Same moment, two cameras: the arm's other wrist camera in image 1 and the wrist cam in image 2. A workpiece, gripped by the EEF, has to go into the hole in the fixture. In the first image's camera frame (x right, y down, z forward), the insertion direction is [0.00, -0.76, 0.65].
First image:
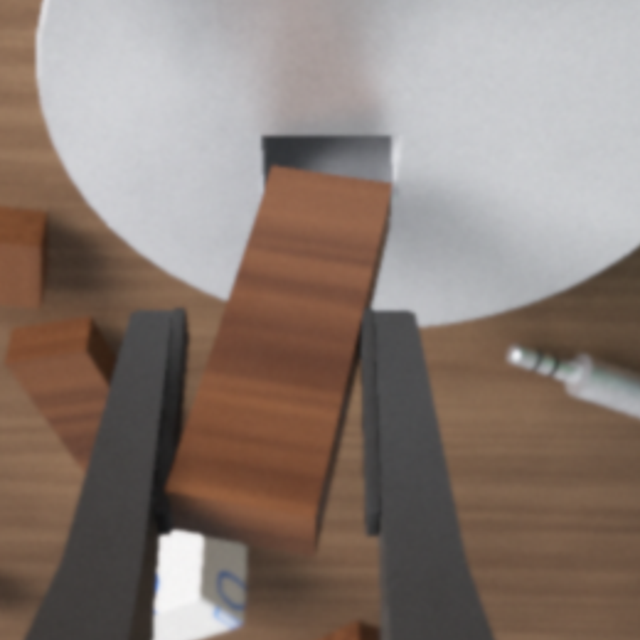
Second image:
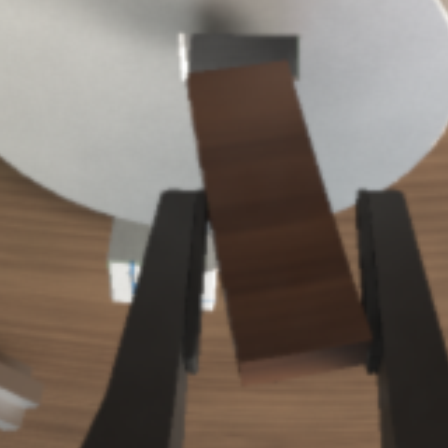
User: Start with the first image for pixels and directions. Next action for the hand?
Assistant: Swing the workpiece's rear end 11 deg right, pivoting on its tip. Then slide it straight in.
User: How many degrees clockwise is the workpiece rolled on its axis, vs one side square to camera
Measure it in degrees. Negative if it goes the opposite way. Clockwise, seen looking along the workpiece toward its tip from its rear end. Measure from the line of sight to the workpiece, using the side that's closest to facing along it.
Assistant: -11
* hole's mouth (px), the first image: (329, 167)
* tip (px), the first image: (331, 197)
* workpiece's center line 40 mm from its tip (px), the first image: (255, 474)
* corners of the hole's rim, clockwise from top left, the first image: (260, 138), (398, 138), (395, 195), (263, 195)
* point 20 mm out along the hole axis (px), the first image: (330, 290)
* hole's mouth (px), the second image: (240, 58)
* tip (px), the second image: (237, 83)
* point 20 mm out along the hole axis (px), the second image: (235, 163)
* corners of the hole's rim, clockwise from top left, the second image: (182, 35), (297, 36), (296, 79), (186, 77)
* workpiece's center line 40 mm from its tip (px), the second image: (295, 322)
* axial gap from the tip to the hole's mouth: 5.2 mm
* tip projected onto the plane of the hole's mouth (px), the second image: (238, 58)
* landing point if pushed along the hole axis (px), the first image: (331, 167)
